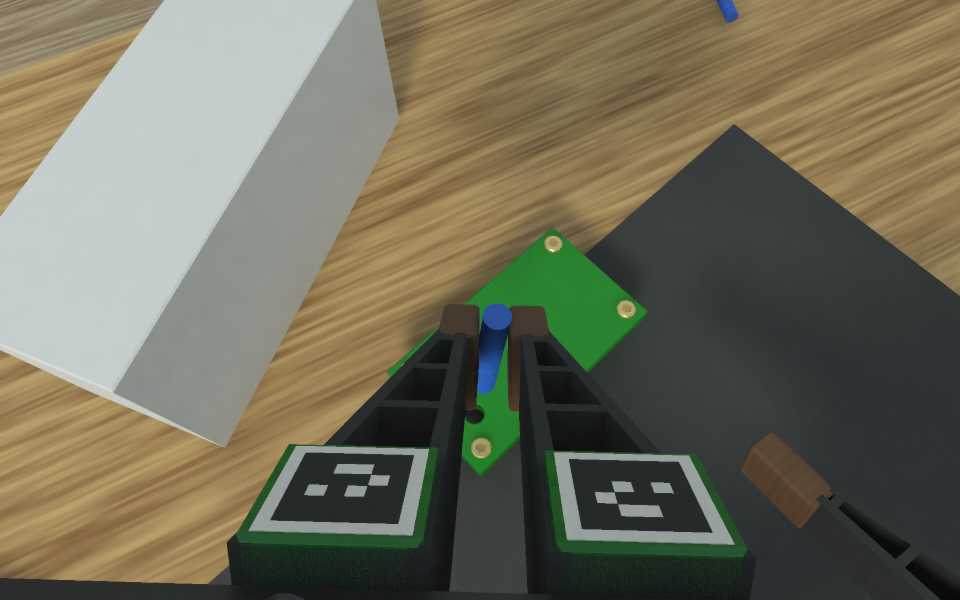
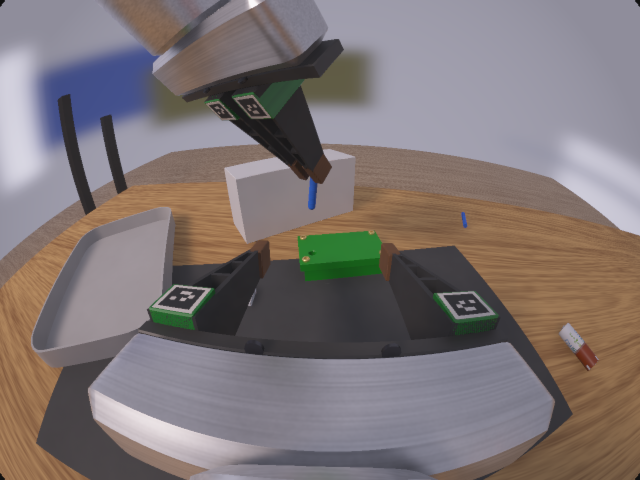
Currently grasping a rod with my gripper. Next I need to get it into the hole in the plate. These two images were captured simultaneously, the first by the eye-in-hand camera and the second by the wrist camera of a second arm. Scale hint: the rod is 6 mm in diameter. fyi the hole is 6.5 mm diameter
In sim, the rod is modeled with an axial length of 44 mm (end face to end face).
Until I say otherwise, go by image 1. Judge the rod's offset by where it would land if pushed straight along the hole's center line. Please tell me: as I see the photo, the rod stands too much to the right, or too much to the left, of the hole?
Too much to the right
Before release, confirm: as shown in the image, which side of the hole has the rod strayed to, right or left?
Right
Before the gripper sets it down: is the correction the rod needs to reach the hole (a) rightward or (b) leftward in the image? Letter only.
b
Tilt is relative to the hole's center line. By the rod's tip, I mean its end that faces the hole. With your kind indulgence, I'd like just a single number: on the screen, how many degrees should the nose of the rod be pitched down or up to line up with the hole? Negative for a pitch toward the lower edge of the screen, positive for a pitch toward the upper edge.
+4°
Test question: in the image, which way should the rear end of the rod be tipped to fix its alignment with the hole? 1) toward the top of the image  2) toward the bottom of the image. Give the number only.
2
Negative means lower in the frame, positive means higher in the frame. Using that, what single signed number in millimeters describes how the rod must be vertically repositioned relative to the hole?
+3.1 mm
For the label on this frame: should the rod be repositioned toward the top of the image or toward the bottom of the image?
Top
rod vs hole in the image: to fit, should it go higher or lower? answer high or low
high
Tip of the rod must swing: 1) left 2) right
2
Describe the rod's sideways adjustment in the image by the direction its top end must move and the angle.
Left, 4°
